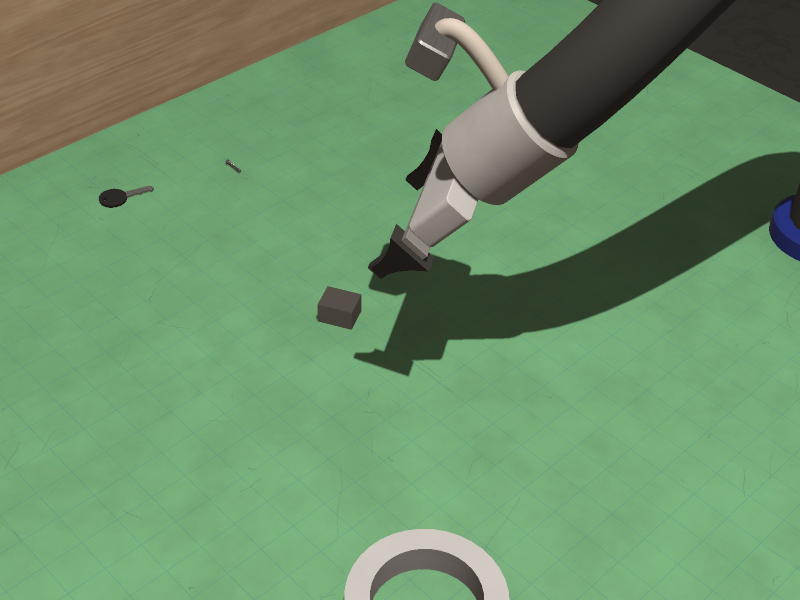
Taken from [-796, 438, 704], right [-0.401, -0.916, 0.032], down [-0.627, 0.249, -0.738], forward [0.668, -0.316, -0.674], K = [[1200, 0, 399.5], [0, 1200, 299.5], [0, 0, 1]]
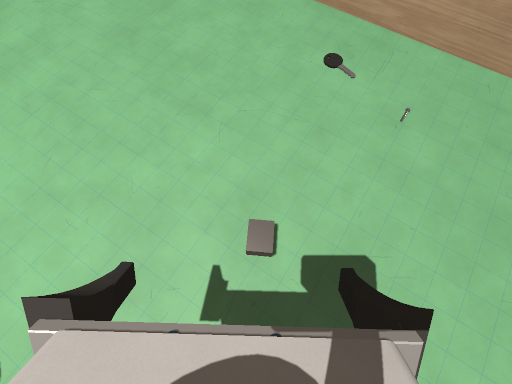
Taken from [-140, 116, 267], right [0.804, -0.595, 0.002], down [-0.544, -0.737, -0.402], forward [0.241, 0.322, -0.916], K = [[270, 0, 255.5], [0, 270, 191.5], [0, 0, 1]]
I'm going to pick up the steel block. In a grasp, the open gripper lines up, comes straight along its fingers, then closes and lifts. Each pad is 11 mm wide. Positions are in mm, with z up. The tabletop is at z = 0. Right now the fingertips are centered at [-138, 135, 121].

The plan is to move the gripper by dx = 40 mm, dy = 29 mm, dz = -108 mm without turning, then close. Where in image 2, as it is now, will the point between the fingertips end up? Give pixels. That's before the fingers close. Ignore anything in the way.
[261, 237]

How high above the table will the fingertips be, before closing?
13 mm

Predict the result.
It's held firmly, and lifts cleanly.
